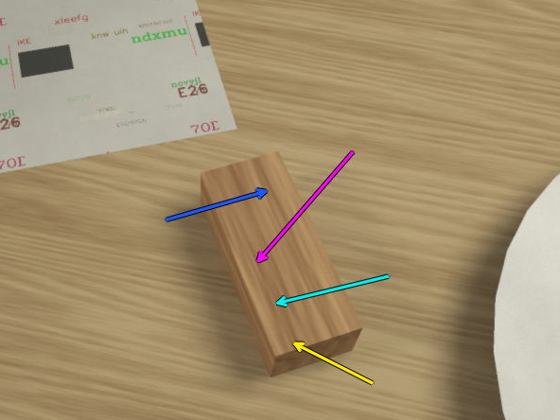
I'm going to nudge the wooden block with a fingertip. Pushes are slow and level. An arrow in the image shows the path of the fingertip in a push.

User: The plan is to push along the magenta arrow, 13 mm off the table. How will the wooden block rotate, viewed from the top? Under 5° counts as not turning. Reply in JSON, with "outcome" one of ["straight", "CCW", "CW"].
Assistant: {"outcome": "CCW"}
